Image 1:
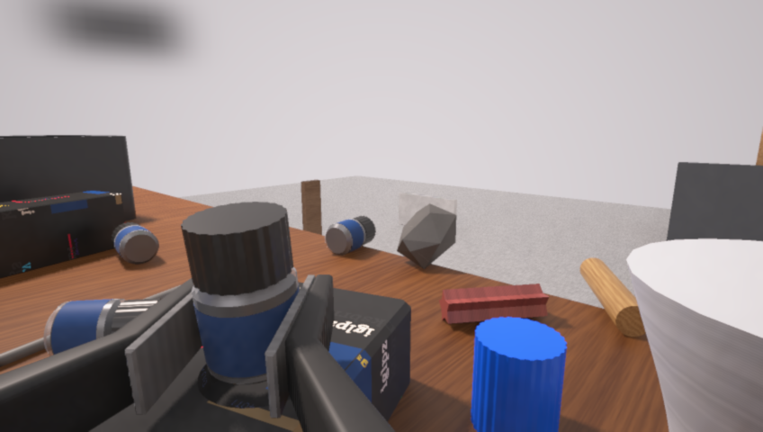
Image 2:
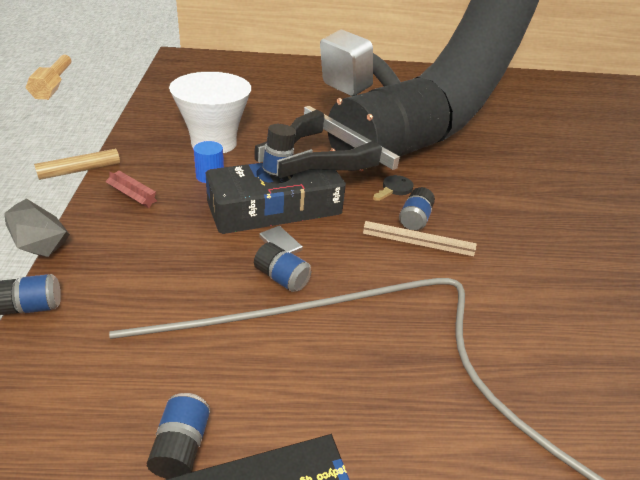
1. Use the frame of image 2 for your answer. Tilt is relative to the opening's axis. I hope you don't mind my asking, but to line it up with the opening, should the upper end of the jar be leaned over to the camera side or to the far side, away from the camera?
Camera side
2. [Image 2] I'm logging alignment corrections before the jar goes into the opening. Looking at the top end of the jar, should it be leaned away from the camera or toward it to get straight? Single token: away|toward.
toward
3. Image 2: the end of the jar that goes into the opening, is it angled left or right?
left
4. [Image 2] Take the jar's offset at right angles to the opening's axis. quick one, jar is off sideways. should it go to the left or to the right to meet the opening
to the left
